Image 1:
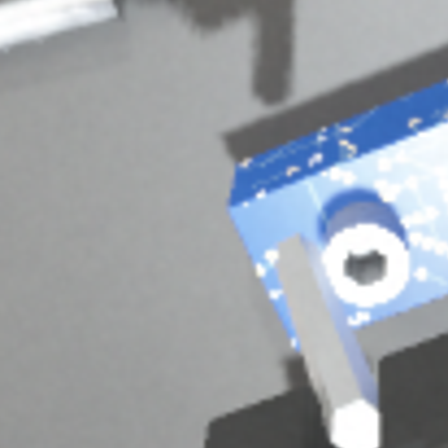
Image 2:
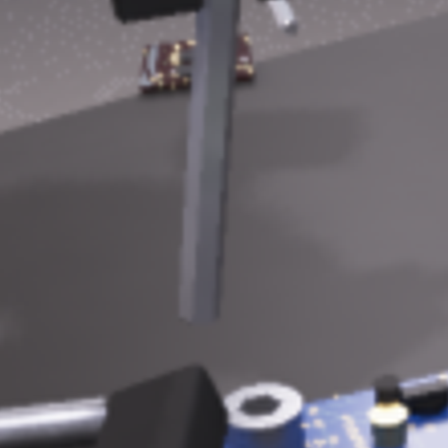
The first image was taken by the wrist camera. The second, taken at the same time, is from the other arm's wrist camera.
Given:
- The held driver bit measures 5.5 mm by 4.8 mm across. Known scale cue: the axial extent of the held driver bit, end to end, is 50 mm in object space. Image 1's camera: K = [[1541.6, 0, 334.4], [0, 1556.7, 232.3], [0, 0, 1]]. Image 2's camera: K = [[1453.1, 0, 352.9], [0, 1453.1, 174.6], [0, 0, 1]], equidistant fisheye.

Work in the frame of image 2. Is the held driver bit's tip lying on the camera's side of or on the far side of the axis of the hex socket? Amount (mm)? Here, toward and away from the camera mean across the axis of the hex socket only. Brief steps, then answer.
Image 2: tip at (199,318), hex socket at (260,405)
Image 1: tip at (295,254), hex socket at (365,265)
Let g be the gap along the axis, d the offset away from image 2's camera, and s the offset to the right in image 2
s ≈ -6.3 mm
In image 2 it looks 12.3 mm out along the axis: 0.86 g + 0.51 d + 0.01 s = 12.3
In image 1 it looks -1.2 mm out along the axis: 0.43 g - 0.87 d - 0.24 s = -1.2
Solving: g = 9.7 mm, d = 7.9 mm
Final answer: 7.9 mm to the far side
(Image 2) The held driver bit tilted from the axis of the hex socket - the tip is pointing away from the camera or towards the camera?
towards
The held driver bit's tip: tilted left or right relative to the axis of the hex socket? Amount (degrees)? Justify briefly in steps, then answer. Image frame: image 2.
Tip at (199,318)
30 mm back along its center line: (212,94)
If it were straight, that would be at (168,101)
The difference has a component of 44.4 px right
At about 8.08 px/mm, that's 44.4 / 8.08 = 5.5 mm
Its tail end leans asin(5.5 / 30) = 11° that way, so its tip points left
Final answer: 11° left
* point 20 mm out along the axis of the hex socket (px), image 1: (365,342)
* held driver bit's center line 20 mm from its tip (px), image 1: (316,312)
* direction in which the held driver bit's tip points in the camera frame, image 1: [-0.13, -0.29, 0.95]
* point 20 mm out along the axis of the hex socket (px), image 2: (242,266)
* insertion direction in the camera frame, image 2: [0.08, 0.92, 0.37]
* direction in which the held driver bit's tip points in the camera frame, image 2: [-0.09, 0.96, 0.27]
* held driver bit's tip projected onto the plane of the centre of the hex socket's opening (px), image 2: (208,382)
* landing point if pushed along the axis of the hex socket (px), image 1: (299,221)
